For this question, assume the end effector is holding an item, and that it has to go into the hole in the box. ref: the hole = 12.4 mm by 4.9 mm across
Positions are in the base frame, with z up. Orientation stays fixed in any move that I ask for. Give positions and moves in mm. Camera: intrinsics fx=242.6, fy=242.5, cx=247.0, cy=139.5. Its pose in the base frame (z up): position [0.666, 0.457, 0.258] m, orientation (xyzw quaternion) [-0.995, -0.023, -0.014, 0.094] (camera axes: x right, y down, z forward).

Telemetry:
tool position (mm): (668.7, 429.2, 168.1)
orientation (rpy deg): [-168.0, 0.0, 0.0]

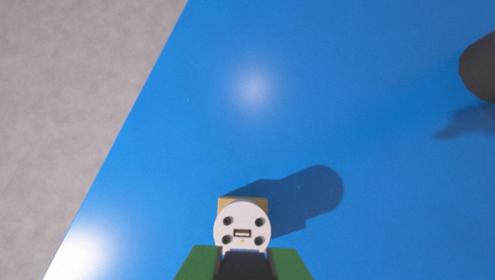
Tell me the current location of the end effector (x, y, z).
(668.7, 429.2, 168.1)
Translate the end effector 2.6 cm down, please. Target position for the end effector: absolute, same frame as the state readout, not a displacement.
(668.7, 429.2, 142.1)
